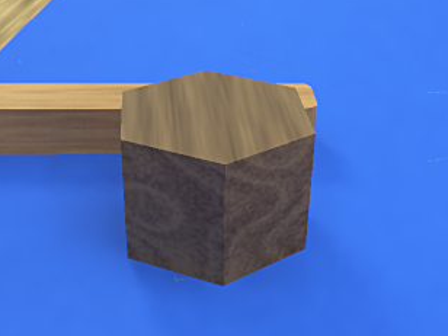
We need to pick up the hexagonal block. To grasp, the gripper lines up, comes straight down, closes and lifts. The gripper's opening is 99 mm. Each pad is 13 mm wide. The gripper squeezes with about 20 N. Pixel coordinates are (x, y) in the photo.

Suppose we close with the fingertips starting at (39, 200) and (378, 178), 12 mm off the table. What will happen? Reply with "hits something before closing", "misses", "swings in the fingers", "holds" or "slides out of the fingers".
holds
